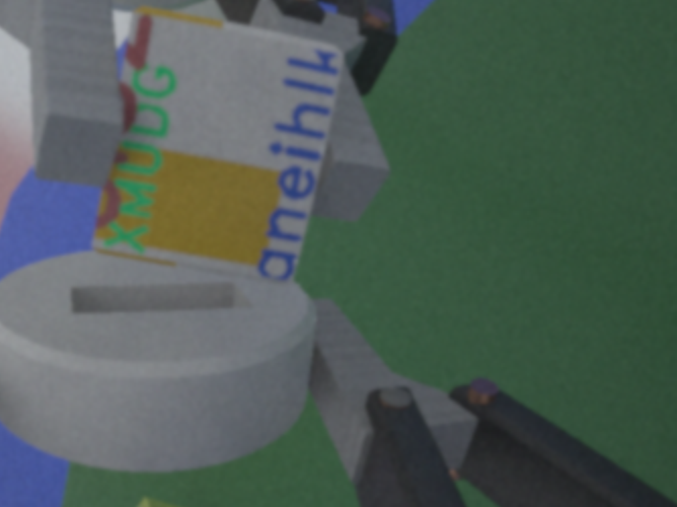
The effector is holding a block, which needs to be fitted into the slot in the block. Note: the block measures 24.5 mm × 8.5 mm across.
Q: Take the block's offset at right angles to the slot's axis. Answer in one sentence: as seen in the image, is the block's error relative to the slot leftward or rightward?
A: Its error is rightward.
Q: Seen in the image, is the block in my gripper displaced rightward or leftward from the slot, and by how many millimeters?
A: Rightward, 4.2 mm
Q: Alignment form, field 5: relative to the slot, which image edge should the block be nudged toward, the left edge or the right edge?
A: Left edge
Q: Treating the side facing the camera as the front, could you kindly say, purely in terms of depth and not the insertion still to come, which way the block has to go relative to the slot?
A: Toward the back
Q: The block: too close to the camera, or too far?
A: Too close
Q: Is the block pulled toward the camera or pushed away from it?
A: pulled
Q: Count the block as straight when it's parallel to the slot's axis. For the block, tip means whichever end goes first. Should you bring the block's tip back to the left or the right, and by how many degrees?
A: The right, 10°
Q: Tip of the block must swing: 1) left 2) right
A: 2
